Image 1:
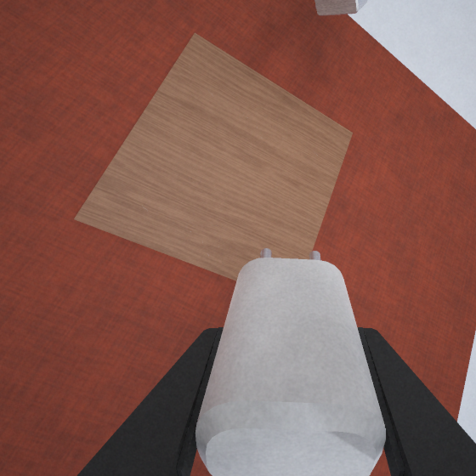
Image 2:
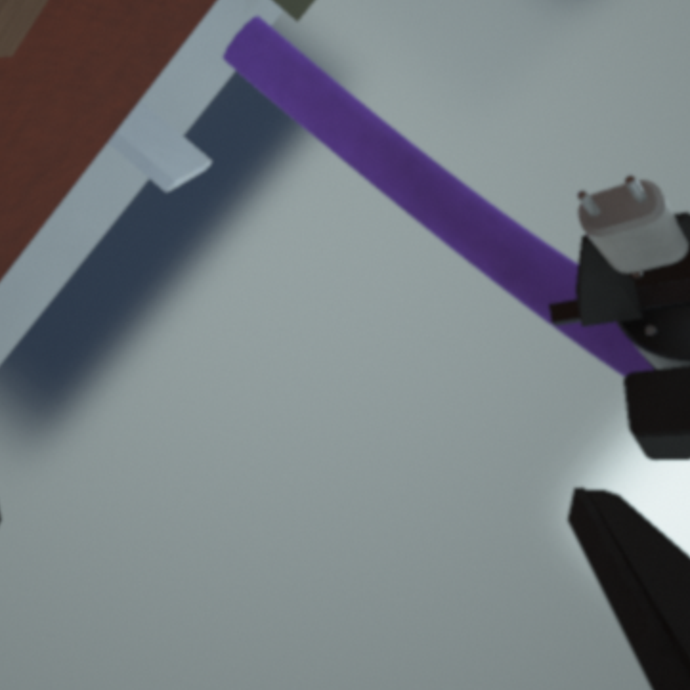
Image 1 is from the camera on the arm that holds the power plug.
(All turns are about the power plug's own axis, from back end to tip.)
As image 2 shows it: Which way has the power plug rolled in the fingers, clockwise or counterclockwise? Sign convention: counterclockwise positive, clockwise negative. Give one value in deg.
3.3
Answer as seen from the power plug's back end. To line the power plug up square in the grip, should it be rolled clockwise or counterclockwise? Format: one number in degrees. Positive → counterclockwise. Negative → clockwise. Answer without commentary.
3.3
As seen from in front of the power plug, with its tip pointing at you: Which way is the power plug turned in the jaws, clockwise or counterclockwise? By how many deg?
Counterclockwise, 3.3°
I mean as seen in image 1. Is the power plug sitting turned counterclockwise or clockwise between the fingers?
Clockwise
